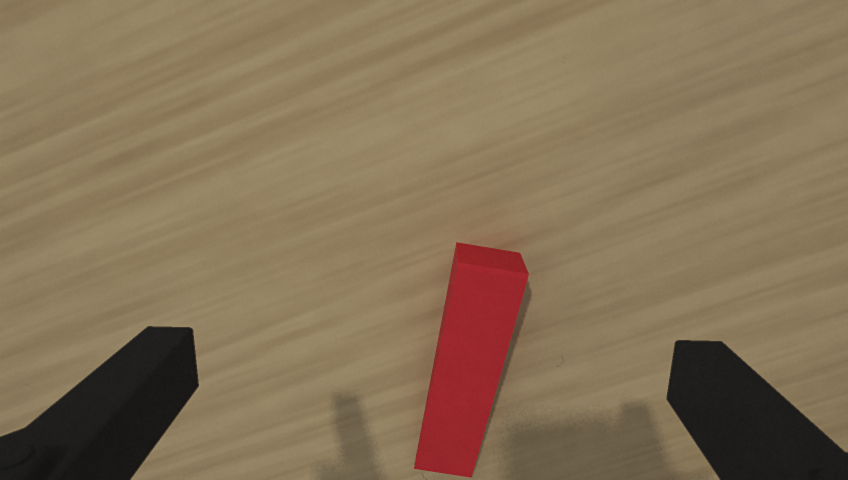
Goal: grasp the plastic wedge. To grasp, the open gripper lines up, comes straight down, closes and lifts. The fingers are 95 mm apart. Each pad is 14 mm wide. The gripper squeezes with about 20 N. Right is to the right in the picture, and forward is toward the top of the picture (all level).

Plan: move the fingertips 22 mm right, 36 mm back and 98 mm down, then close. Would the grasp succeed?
Yes
